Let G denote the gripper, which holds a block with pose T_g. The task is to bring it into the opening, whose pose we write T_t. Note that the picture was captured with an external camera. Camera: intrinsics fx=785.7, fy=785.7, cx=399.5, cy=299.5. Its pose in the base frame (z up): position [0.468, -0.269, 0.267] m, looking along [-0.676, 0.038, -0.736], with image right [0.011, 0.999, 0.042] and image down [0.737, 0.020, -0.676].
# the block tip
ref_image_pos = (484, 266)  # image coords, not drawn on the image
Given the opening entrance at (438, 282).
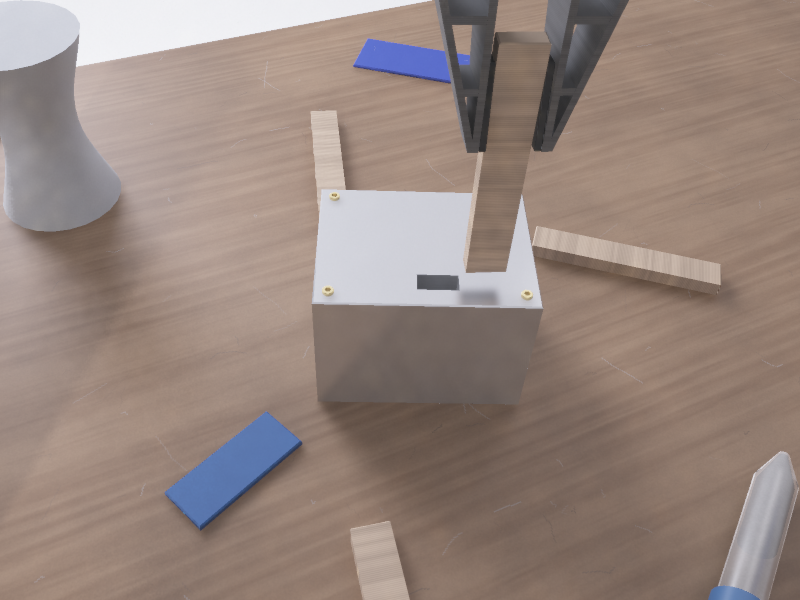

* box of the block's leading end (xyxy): [464, 260, 504, 272]
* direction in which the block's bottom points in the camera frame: [-0.04, 0.68, 0.74]

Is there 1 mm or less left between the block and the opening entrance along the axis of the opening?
no
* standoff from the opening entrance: 7.6 mm
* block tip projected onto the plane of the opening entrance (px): (481, 281)
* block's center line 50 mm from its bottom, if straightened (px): (503, 154)

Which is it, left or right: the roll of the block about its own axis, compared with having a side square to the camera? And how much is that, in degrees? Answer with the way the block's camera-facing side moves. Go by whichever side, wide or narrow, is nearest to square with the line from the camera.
right, 16°

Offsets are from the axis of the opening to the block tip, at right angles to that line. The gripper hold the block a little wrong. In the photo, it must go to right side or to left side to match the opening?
Left side

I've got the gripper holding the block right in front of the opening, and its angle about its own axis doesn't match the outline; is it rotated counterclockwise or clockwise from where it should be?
It's rotated 4° counterclockwise from where it should be.

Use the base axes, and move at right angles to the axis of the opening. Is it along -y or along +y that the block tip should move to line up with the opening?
-y

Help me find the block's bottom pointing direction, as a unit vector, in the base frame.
[0.00, 0.00, -1.00]

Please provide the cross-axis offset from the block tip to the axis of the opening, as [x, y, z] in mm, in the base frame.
[1.1, -16.2, 0.0]

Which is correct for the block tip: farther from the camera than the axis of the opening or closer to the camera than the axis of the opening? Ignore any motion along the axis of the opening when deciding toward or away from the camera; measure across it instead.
farther
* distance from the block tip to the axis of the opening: 16.2 mm
